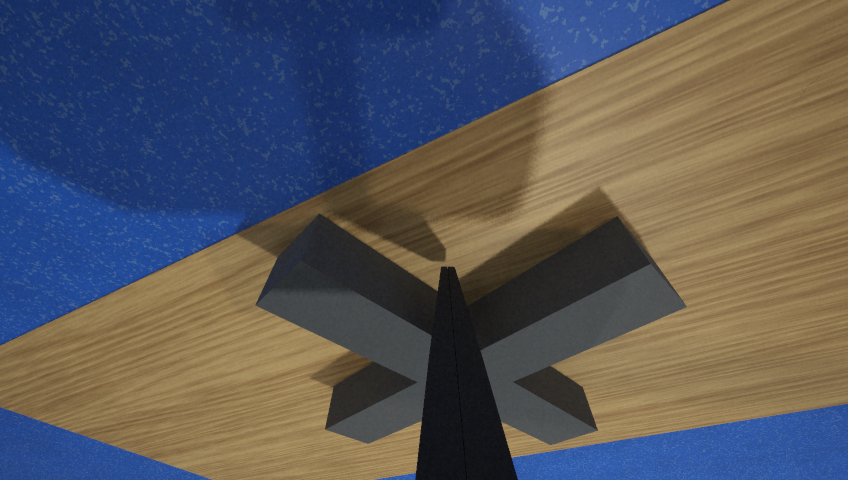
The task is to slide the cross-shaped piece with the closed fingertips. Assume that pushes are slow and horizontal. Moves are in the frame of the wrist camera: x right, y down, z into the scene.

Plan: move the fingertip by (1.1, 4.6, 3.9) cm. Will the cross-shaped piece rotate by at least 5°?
No.

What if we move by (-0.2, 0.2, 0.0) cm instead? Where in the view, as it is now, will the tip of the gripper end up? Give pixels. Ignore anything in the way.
(442, 276)

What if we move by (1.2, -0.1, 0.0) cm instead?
(480, 267)
